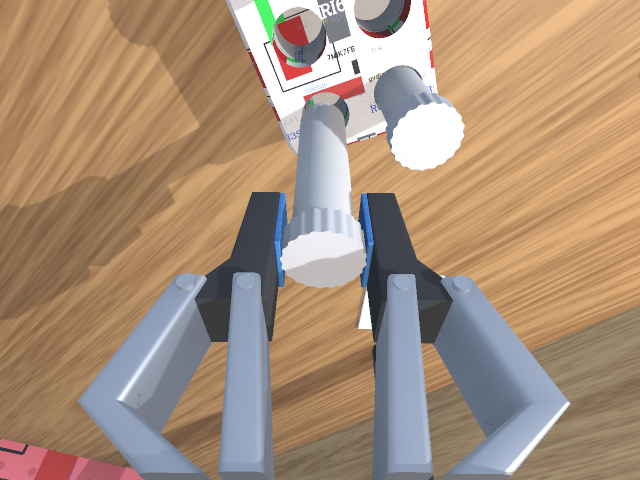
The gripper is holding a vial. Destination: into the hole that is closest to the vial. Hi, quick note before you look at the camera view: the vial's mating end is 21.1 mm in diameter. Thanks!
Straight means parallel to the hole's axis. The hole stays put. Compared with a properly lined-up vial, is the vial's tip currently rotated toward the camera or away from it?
The tip is rotated 3.7° toward the camera.

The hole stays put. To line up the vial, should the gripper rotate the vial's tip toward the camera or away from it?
Rotate the tip 3.7° away from the camera.

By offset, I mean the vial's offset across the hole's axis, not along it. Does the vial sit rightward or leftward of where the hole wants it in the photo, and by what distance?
Leftward, 2 mm

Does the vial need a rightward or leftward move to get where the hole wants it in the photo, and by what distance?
Rightward, 2 mm

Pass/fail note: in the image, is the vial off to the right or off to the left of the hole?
Off to the left

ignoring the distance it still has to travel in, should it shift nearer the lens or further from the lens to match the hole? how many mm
nearer the lens, 2 mm

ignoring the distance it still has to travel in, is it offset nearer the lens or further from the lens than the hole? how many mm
further from the lens, 2 mm

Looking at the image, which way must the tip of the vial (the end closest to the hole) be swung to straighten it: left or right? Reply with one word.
left
